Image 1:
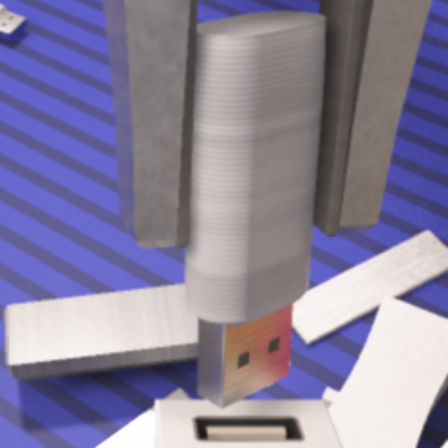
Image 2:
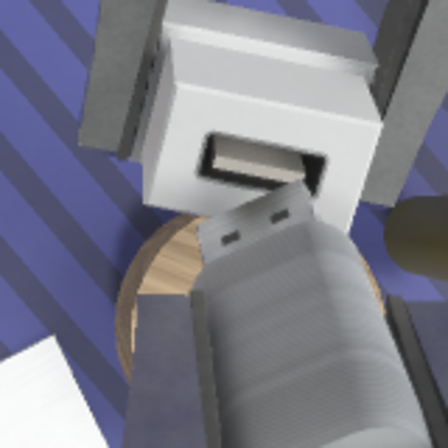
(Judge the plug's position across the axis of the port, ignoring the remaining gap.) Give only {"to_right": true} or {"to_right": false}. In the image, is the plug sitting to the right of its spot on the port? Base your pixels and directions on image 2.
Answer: {"to_right": false}

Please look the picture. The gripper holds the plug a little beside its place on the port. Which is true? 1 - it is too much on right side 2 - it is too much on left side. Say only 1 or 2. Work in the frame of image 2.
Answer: 2

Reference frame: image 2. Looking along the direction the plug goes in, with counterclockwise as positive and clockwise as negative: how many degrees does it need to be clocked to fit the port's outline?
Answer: -39°

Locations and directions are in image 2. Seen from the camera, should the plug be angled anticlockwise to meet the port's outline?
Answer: No

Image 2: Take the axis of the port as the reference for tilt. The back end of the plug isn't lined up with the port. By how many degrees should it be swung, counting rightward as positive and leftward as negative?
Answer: -2°

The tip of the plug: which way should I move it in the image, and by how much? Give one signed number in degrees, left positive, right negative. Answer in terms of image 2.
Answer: -2°

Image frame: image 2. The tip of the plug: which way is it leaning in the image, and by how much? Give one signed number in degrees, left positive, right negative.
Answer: 2°

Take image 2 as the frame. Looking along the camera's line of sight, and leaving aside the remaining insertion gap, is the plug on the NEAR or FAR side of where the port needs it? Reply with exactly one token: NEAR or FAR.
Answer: FAR

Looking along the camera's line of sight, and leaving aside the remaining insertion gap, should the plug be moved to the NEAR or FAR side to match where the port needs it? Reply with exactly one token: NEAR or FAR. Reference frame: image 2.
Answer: NEAR

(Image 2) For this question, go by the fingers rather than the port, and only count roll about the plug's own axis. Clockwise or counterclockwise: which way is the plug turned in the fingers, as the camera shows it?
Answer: counterclockwise
